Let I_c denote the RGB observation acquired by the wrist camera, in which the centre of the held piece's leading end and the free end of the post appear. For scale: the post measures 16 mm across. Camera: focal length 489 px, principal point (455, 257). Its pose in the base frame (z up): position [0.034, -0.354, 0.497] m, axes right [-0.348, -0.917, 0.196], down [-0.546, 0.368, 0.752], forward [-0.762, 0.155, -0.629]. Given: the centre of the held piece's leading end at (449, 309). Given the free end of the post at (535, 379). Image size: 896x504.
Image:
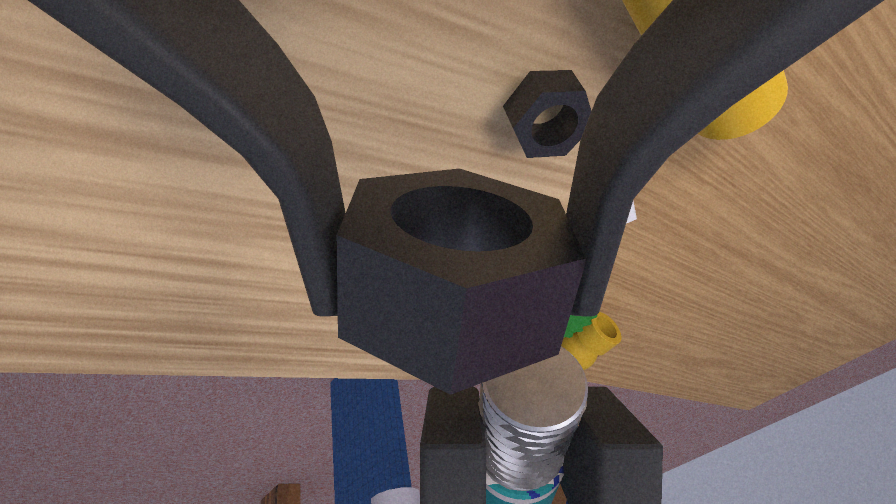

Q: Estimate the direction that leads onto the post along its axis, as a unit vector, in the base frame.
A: [-0.93, 0.37, 0.07]

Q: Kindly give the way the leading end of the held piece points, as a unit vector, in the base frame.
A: [-0.82, 0.50, 0.30]

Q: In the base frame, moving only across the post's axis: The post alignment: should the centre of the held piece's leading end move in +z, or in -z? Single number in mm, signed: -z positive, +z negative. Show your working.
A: Move right ≈ 12.6 mm, along [-0.33, -0.89, 0.33]
Move away from the camera ≈ -0.5 mm, along [-0.18, -0.29, -0.94]
z: 12.6 × 0.33 + -0.5 × -0.94 = 4.6 mm
Answer: -4.6

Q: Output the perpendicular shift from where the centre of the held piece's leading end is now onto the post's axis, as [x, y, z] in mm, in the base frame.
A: [-4.0, -11.0, 4.6]

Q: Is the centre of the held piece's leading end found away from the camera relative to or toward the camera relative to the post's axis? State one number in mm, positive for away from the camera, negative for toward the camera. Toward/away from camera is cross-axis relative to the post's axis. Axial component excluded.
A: 0.5

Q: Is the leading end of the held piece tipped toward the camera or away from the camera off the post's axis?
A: Toward

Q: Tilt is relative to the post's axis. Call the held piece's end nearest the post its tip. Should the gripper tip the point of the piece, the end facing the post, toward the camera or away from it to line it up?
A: Away from it

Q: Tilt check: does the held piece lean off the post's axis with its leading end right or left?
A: Left

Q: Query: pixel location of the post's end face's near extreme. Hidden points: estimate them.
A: (533, 426)

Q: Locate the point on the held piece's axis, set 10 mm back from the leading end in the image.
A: (458, 242)

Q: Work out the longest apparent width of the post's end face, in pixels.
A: 102 px

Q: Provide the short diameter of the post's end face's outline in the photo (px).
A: 86 px

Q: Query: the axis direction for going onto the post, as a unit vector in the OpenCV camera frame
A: [0.00, 0.69, 0.72]

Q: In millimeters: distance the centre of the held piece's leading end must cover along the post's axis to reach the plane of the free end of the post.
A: 13.7 mm

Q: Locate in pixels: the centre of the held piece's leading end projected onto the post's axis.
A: (547, 323)

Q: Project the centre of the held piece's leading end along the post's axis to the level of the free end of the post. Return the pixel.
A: (450, 366)

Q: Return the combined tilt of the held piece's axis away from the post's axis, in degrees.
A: 17°
